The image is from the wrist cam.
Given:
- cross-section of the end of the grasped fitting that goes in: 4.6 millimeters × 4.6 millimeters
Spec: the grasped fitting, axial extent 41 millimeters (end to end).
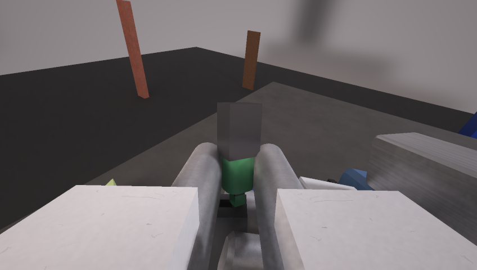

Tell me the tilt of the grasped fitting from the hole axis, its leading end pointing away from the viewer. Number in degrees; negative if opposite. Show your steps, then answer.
If it were straight, the grasped fitting would be seen about 54° from end-on
It's seen about 58° from end-on
Its tail end leans 58 - 54 = 4° away from the viewer, so its leading end points toward the viewer
So: -4
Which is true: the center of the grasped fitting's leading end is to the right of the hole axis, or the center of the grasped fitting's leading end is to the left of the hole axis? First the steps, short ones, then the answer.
Leading end at [236, 203], hole at [225, 203]
Gap along the axis ≈ 0.4 mm
Pushed straight in, it lands at [236, 203]
Its miss has a component of 11.0 px to the right
Scale that way ≈ 2.43 px/mm
Offset = 11.0 / 2.43 = 4.5 mm
So: right
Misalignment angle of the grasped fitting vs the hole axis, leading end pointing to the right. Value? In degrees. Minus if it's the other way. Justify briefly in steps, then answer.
Leading end at [236, 203]
30 mm back along its center line: [238, 131]
If it were straight, that would be at [238, 132]
The difference has a component of 0.7 px to the right
At about 2.69 px/mm, that's 0.7 / 2.69 = 0.3 mm
Its tail end leans asin(0.3 / 30) = 1° that way, so its leading end points to the left
So: -1
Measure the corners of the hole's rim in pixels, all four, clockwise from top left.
[220, 199], [232, 199], [231, 207], [218, 207]
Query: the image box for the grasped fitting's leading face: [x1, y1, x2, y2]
[229, 199, 244, 207]
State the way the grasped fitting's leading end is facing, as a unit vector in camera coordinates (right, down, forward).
[-0.02, 0.98, 0.21]
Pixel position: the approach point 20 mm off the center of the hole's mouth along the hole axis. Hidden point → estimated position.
[225, 158]
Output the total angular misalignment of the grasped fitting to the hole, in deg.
4
